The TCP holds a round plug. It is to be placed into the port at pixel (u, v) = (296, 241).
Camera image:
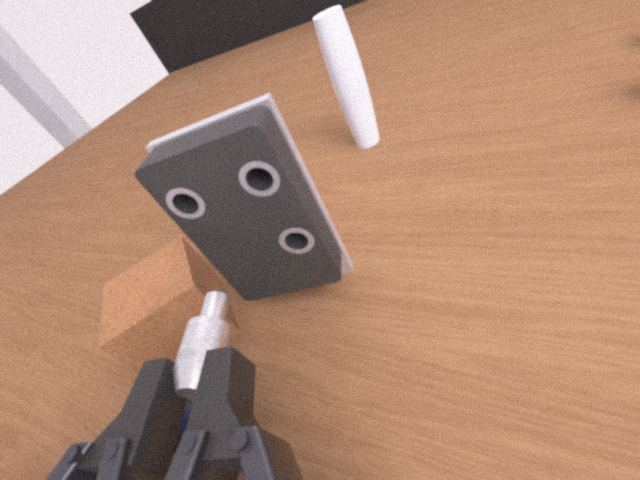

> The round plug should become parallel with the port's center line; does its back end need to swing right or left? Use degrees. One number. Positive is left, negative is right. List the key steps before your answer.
Leading end at (218, 295)
30 mm back along its center line: (198, 371)
If it were straight, that would be at (195, 368)
The difference has a component of 3.2 px right
At about 3.13 px/mm, that's 3.2 / 3.13 = 1.0 mm
Its back end leans asin(1.0 / 30) = 2° that way, so its leading end points left
Final answer: 2

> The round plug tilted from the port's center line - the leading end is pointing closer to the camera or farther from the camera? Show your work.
Leading end at (218, 295)
30 mm back along its center line: (198, 371)
If it were straight, that would be at (195, 368)
The difference has a component of 1.9 px farther from the camera
At about 1.31 px/mm, that's 1.9 / 1.31 = 1.5 mm
Its back end leans asin(1.5 / 30) = 3° that way, so its leading end points closer to the camera
Final answer: closer

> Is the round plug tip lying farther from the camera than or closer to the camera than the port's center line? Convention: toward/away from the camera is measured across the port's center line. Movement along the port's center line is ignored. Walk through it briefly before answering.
Leading end at (218, 295), port at (296, 241)
Gap along the axis ≈ 23.1 mm
Pushed straight in, it lands at (232, 252)
Its miss has a component of 25.3 px farther from the camera
Scale that way ≈ 1.61 px/mm
Offset = 25.3 / 1.61 = 15.7 mm
Final answer: farther

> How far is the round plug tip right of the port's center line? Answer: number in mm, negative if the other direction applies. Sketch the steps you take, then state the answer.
Leading end at (218, 295), port at (296, 241)
Gap along the axis ≈ 23.1 mm
Pushed straight in, it lands at (232, 252)
Its miss has a component of 60.3 px left
Scale that way ≈ 2.35 px/mm
Offset = 60.3 / 2.35 = 25.7 mm
Final answer: -25.7

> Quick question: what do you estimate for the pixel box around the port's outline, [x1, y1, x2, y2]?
[284, 232, 308, 249]

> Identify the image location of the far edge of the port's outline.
(294, 249)

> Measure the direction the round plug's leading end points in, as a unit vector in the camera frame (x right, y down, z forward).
[0.02, -0.73, 0.68]

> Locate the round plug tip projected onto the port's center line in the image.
(291, 284)
